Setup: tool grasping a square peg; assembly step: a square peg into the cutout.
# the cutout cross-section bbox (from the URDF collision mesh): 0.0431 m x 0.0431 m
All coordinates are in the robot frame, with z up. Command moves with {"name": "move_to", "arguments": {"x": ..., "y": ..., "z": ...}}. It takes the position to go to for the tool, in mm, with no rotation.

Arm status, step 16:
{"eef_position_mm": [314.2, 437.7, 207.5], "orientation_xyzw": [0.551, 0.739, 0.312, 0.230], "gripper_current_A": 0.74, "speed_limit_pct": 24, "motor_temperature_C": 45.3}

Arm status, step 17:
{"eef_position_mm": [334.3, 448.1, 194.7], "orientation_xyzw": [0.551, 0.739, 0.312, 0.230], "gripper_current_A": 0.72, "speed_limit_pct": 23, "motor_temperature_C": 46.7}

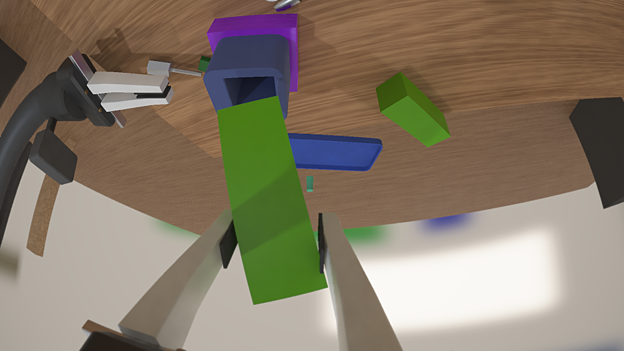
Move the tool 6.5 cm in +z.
{"name": "move_to", "arguments": {"x": 334.3, "y": 448.1, "z": 259.7}}
